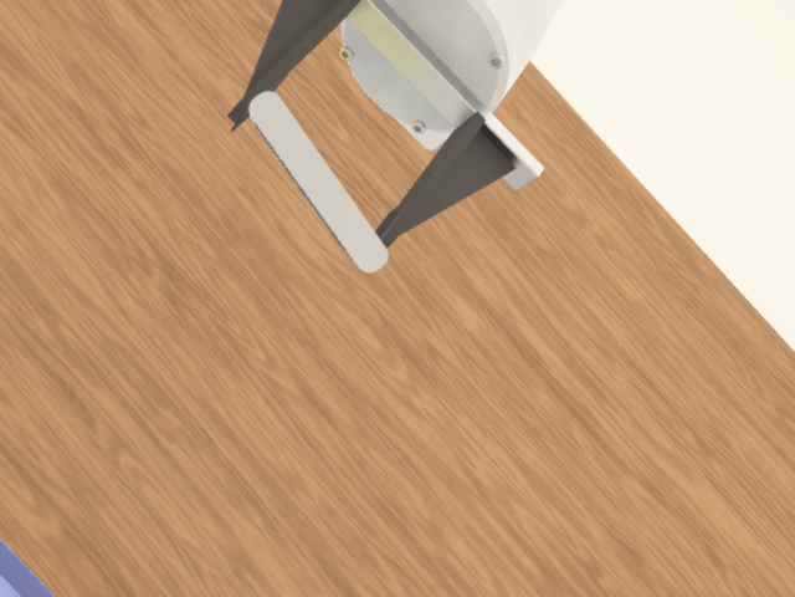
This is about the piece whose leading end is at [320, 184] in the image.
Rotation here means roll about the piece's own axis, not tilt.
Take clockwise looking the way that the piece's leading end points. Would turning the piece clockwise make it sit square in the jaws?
yes

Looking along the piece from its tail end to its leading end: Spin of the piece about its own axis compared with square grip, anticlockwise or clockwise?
anticlockwise

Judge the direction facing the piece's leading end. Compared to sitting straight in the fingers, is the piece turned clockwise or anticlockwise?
clockwise
